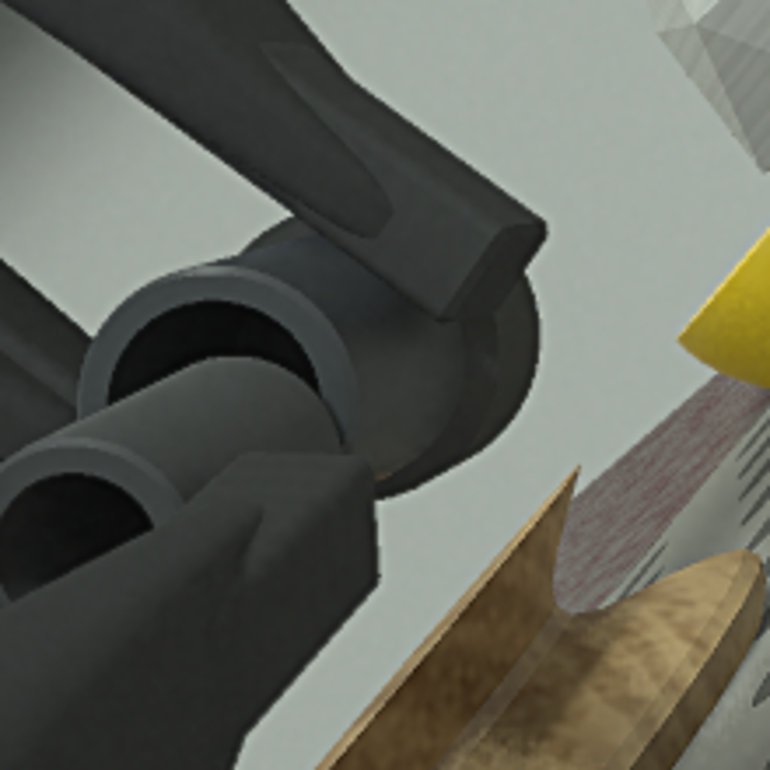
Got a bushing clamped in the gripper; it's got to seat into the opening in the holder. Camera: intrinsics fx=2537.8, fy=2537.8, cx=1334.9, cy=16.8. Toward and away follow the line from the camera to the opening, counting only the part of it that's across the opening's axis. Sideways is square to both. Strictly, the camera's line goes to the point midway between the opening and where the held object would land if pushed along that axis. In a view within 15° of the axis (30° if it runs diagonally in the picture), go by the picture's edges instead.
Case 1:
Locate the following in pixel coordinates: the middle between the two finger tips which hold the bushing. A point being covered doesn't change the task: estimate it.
x=127, y=514
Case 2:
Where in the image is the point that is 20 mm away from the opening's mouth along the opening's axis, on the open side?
x=15, y=485
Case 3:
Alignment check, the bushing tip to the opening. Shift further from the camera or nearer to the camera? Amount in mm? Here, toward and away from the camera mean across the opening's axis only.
0 mm
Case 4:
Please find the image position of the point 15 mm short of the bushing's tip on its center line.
x=97, y=542
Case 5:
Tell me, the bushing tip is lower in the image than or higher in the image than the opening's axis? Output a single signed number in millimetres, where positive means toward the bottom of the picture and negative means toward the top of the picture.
3
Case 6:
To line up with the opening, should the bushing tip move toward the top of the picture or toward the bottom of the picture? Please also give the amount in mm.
up, 3 mm
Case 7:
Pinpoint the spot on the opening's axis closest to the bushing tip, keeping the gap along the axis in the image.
x=209, y=409
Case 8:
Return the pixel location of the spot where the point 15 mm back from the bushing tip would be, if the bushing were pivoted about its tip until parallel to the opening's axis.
x=98, y=521
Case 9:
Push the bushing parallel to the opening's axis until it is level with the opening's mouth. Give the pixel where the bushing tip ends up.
x=243, y=456
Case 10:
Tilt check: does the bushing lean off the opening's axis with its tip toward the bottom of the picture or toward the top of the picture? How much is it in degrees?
up, 4 degrees
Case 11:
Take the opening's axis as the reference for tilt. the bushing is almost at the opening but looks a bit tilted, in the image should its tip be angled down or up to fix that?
its tip should be angled down.
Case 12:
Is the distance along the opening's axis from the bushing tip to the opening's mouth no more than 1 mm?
yes
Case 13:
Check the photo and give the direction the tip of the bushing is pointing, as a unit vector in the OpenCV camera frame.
[0.01, -0.09, 1.00]
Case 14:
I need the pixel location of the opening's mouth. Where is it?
x=214, y=407
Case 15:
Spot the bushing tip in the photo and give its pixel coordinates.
x=238, y=458
